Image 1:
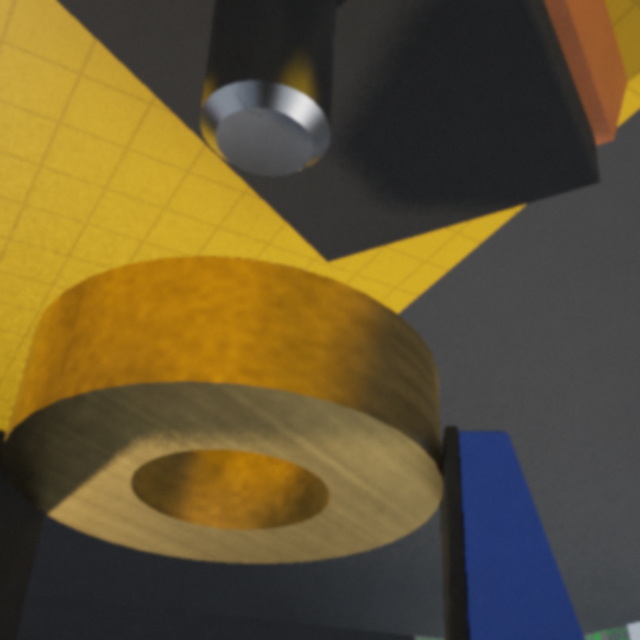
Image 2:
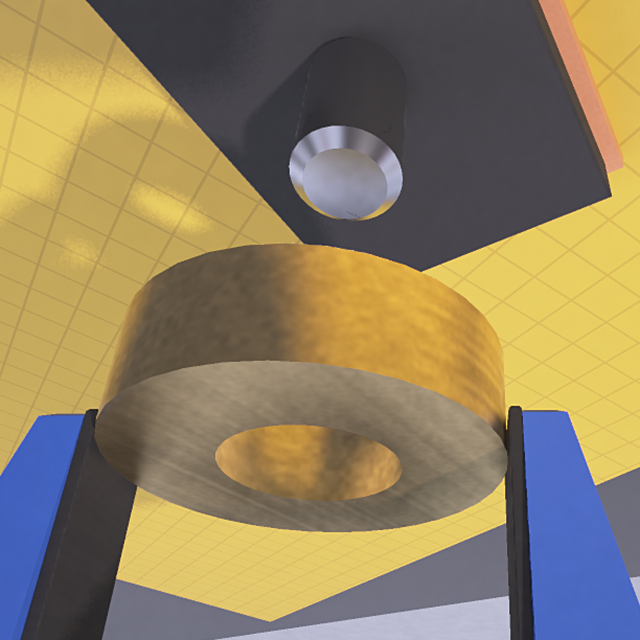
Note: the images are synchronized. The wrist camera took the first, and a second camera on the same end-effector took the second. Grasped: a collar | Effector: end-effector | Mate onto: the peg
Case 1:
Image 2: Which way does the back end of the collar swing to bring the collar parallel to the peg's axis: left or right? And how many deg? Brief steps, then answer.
Leading end at (321, 365)
10 mm back along its center line: (313, 445)
If it were straight, that would be at (311, 439)
The difference has a component of 2.0 px right
At about 9.73 px/mm, that's 2.0 / 9.73 = 0.2 mm
Its back end leans asin(0.2 / 10) = 1° that way, so its leading end points left
Answer: Left, 1°
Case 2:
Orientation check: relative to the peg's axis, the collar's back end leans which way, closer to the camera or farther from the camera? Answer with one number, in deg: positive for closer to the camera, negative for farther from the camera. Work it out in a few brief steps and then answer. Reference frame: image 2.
Leading end at (321, 365)
10 mm back along its center line: (313, 445)
If it were straight, that would be at (311, 439)
The difference has a component of 6.5 px farther from the camera
At about 5.18 px/mm, that's 6.5 / 5.18 = 1.3 mm
Its back end leans asin(1.3 / 10) = 7° that way, so its leading end points closer to the camera
Answer: -7
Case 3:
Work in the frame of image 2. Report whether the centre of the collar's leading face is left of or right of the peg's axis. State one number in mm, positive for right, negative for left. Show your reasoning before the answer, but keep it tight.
Leading end at (321, 365), peg at (345, 185)
Gap along the axis ≈ 32.3 mm
Pushed straight on, it lands at (345, 186)
Its miss has a component of 0.3 px right
Scale that way ≈ 7.35 px/mm
Offset = 0.3 / 7.35 = 0.0 mm
Answer: 0.0
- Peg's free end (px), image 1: (264, 144)
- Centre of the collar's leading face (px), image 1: (243, 385)
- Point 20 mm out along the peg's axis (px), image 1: (252, 286)
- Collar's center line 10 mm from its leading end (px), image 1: (234, 471)
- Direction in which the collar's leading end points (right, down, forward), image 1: [-0.01, -0.87, 0.49]
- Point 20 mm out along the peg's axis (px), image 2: (331, 286)
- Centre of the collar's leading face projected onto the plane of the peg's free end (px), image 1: (264, 142)
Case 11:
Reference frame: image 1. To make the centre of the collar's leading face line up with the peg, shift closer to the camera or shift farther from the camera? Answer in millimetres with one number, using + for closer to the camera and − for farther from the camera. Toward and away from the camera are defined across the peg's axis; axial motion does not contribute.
-0.2
